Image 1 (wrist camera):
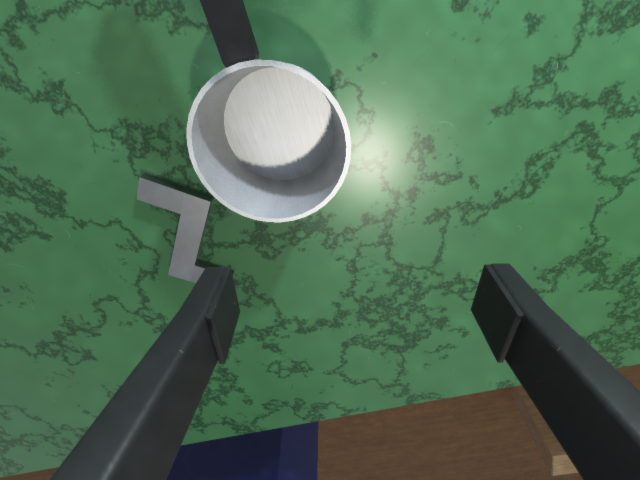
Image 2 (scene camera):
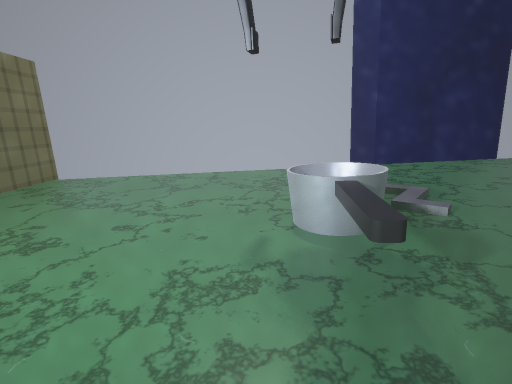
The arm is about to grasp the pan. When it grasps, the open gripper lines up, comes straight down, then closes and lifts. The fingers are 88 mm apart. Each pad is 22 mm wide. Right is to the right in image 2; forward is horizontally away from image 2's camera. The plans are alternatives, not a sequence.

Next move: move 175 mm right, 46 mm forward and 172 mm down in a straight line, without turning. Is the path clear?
Yes.

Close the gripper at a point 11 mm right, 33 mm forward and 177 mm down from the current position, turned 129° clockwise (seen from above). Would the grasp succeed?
No.

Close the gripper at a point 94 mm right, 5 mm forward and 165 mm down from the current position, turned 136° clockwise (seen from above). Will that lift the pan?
Yes

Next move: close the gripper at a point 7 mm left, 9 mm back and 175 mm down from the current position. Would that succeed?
Yes

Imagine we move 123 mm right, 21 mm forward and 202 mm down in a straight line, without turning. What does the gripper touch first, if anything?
The pan

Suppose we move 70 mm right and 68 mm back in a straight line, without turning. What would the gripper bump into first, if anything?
Nothing
